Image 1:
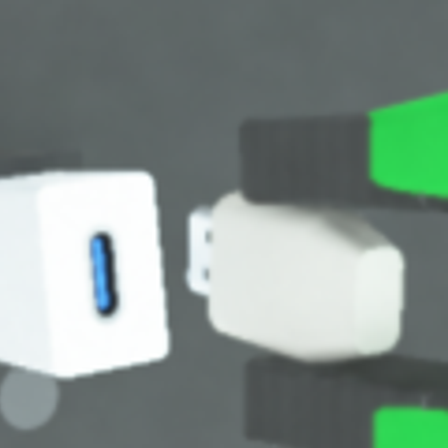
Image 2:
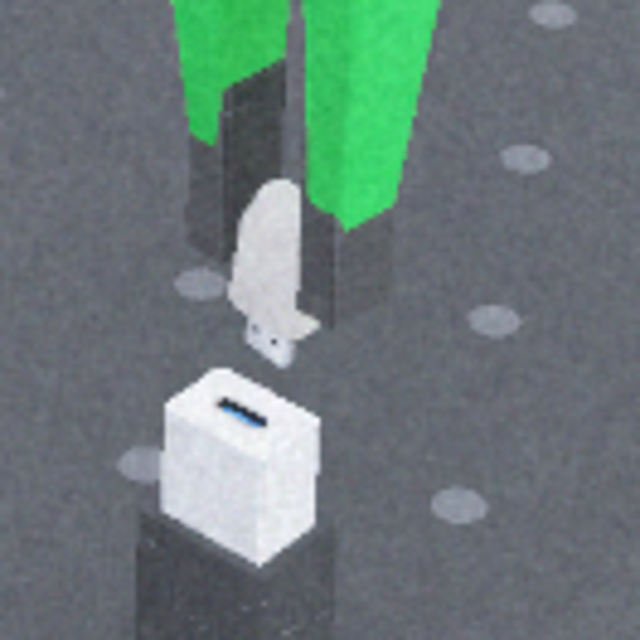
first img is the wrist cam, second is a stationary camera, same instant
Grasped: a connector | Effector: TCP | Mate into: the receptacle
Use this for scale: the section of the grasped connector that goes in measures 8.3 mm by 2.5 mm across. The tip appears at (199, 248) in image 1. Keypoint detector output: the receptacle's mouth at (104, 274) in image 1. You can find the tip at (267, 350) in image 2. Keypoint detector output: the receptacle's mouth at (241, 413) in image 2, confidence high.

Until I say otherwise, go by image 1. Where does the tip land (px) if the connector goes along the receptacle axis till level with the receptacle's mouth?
(168, 246)
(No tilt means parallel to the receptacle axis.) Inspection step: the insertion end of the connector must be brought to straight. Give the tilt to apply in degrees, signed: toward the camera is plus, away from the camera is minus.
-2°
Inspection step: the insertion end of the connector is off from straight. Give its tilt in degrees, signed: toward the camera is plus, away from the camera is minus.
2°
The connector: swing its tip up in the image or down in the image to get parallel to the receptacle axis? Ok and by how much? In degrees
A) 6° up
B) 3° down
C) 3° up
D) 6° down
D
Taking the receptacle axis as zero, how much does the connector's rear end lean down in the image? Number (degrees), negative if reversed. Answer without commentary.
6
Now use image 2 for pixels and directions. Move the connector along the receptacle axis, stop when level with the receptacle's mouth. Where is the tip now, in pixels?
(266, 383)
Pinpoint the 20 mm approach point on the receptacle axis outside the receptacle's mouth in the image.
(246, 295)
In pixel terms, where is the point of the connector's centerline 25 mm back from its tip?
(290, 211)
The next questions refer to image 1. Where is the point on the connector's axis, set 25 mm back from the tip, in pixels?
(361, 296)
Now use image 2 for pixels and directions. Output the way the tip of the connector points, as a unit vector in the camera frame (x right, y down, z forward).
[-0.11, 0.84, 0.53]
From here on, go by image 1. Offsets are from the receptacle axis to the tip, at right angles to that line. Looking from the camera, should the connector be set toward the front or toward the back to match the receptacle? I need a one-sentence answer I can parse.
It should be set toward the front.
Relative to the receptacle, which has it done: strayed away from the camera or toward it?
away
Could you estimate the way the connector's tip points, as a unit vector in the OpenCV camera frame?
[-0.46, -0.05, 0.88]
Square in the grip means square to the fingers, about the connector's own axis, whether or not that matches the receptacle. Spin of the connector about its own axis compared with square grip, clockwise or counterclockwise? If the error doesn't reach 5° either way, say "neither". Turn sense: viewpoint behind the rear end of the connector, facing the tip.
neither
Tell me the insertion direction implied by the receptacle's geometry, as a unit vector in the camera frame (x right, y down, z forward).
[-0.45, 0.06, 0.89]
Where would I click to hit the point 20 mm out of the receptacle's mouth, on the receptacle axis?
(217, 288)
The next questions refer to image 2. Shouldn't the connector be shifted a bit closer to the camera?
Yes
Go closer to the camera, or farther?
Closer.
